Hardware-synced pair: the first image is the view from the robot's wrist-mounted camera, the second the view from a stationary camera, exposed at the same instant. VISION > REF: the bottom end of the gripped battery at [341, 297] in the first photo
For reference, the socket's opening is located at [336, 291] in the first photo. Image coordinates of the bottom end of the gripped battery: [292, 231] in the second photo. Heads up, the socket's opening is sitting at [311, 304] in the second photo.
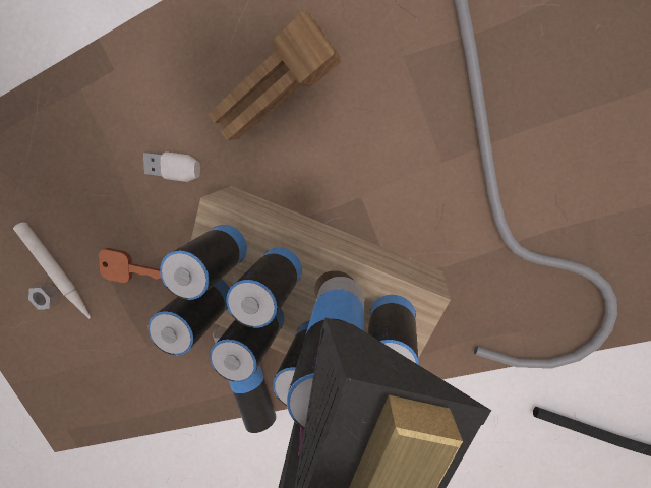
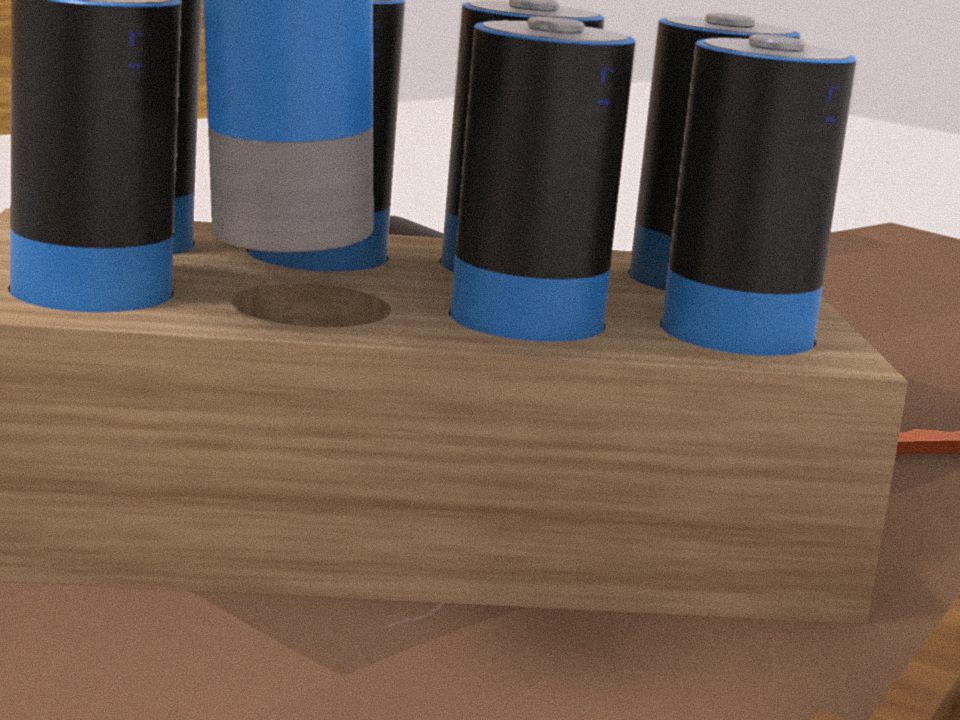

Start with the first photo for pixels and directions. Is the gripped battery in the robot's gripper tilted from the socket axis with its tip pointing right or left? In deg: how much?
left, 4°
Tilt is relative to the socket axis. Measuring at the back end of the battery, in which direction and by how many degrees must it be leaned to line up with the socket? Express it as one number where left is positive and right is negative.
+4°
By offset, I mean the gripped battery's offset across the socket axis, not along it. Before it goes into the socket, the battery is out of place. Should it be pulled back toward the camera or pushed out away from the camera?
Pushed out
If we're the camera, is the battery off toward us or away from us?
toward us
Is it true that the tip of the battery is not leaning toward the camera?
Yes
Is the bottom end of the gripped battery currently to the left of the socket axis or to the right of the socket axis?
right
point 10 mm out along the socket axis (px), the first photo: [332, 300]
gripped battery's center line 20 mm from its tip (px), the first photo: [337, 318]
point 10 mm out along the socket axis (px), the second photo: [316, 232]
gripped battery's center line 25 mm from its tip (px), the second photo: [289, 39]
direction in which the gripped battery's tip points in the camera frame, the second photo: [-0.02, 0.94, 0.34]
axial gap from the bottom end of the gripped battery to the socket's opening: 10.6 mm
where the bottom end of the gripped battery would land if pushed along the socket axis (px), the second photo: [288, 309]
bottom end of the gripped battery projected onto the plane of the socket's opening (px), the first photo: [344, 287]
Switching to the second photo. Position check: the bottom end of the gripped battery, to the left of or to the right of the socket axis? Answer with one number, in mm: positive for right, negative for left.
-3.1
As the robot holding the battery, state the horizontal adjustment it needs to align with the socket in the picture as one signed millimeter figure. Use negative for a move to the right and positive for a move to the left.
-3.1 mm
